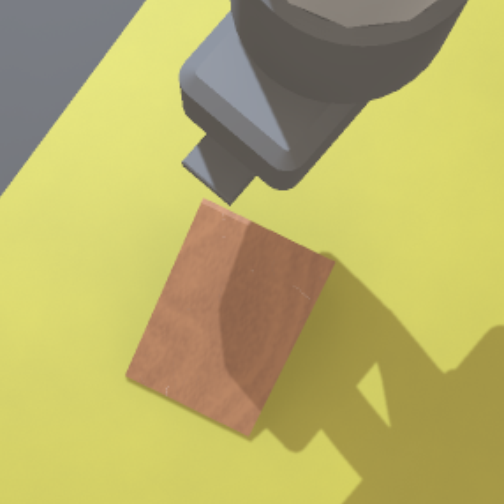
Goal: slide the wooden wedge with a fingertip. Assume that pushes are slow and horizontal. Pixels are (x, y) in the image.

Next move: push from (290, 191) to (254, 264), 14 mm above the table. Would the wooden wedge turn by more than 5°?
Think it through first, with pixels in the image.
In the image, it goes mostly down.
The center of mass is at (238, 298).
The push's line passes through the center of mass.
Pushing down, through the center of mass, slides it with almost no turn.
Answer: No.
